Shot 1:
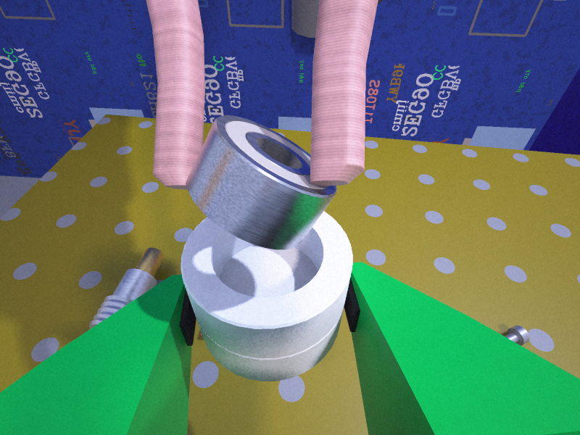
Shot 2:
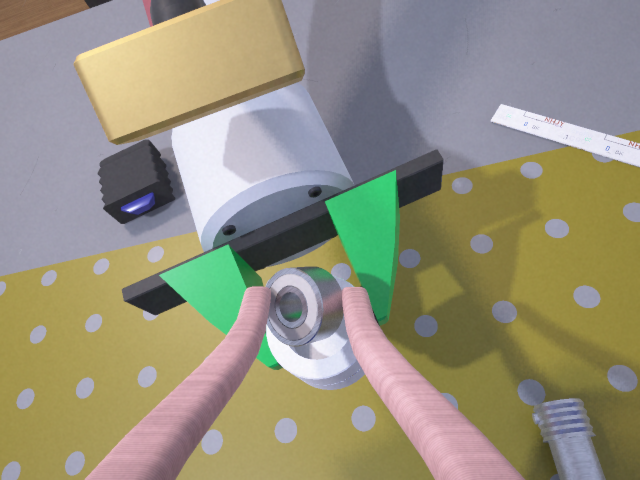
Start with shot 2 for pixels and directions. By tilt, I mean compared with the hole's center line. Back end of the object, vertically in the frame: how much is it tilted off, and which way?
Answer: 20°, down

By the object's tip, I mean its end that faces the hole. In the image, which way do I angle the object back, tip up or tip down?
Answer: Tip down

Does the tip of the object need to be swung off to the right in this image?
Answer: No.

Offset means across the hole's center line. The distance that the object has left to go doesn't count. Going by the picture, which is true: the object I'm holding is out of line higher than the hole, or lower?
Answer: higher

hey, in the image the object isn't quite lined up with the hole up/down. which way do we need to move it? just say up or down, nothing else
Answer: down

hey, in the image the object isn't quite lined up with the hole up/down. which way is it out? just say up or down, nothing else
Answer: up

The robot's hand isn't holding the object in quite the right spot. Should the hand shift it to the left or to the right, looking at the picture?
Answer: It should shift it to the left.

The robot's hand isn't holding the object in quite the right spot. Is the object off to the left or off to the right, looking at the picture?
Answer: It's off to the right.
